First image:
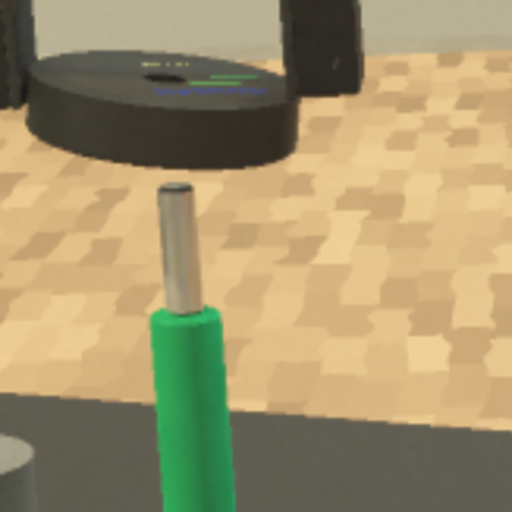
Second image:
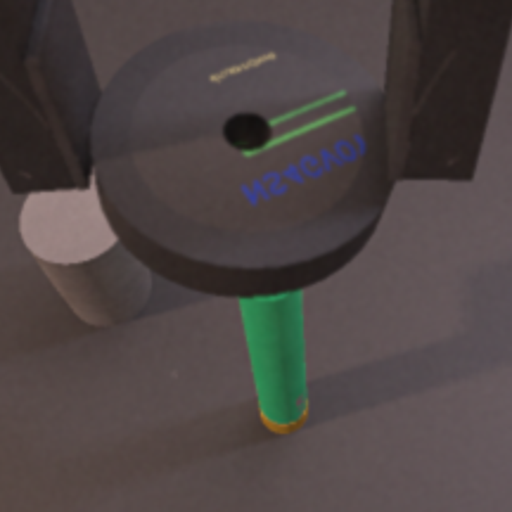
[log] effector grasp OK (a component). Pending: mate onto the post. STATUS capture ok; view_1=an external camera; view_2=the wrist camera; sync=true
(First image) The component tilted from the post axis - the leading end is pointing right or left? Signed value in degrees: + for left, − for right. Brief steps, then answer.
Leading end at [160, 137]
10 mm back along its center line: [164, 83]
If it were straight, that would be at [155, 82]
The difference has a component of 8.3 px right
At about 5.63 px/mm, that's 8.3 / 5.63 = 1.5 mm
Its top leans asin(1.5 / 10) = 9° that way, so its leading end points left
=> 9

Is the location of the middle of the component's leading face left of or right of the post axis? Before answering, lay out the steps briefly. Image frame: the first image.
Leading end at [160, 137], post at [175, 184]
Gap along the axis ≈ 8.3 mm
Pushed straight on, it lands at [163, 183]
Its miss has a component of 11.8 px left
Scale that way ≈ 5.62 px/mm
Offset = 11.8 / 5.62 = 2.1 mm
=> Left

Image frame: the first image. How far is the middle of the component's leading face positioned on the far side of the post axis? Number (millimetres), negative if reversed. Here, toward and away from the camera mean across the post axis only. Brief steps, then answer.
The first image: leading end at [160, 137], post at [175, 184]
The second image: leading end at [242, 170], post at [259, 206]
Let g be the gap along the axis, d the offset away from the first image's camera, and s the offset to the right in the first image
s ≈ -2.1 mm
In the first image it looks 8.6 mm out along the axis: 0.98 g + 0.21 d = 8.6
In the second image it looks 6.3 mm out along the axis: 0.54 g + 0.84 d + 0.01 s = 6.3
Solving: g = 8.3 mm, d = 2.2 mm
=> 2.2
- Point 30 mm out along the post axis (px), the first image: [162, 19]
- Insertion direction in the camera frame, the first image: [0.09, 0.99, 0.10]
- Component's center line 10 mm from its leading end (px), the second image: [247, 134]
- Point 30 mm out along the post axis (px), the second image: [246, 95]
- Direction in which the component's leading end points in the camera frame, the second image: [-0.15, 0.27, 0.95]
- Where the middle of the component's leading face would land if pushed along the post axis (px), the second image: [246, 197]
